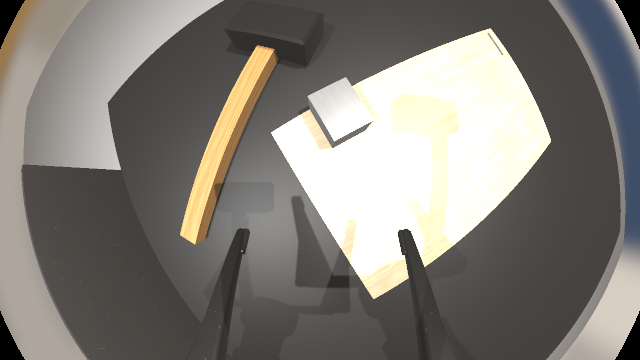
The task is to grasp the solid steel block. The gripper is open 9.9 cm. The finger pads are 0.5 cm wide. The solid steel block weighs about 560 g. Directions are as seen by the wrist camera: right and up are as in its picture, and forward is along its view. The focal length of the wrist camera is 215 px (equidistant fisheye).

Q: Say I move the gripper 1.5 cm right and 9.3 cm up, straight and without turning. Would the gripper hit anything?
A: No

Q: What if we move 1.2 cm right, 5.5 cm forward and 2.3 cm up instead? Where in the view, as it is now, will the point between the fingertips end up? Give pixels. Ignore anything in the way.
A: (336, 192)

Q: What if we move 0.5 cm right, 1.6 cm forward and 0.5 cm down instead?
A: (330, 233)
